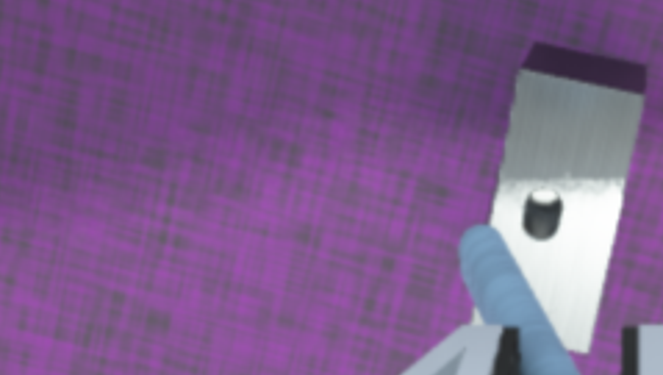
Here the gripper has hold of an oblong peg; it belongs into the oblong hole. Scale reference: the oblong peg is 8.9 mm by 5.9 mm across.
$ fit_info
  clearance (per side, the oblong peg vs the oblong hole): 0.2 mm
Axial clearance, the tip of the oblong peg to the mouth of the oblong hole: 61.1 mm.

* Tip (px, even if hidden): (481, 254)
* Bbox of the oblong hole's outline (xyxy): [523, 190, 561, 239]
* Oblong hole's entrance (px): (542, 215)
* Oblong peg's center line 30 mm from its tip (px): (534, 359)

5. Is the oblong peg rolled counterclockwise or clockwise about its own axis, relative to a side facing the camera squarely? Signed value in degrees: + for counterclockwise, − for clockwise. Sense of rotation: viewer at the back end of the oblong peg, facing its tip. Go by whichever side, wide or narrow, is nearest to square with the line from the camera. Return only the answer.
-22
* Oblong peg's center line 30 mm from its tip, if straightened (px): (444, 342)
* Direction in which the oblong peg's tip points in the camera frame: [-0.31, -0.34, 0.89]
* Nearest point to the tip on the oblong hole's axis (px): (501, 348)
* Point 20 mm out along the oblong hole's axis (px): (531, 250)

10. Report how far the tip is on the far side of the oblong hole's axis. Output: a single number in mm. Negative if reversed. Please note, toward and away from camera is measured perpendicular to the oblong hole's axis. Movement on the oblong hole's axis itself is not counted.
-11.8

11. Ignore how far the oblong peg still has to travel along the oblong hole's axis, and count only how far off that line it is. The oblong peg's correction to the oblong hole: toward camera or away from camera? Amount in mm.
Away from camera, 11.8 mm.

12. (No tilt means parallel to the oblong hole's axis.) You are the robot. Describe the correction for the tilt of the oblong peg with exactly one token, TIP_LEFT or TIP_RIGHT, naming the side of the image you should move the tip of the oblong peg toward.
TIP_RIGHT
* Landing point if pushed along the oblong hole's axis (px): (527, 142)

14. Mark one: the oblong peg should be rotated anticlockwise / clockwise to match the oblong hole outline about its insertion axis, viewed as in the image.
clockwise

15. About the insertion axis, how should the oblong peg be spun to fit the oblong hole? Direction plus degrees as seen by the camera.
CW 13°
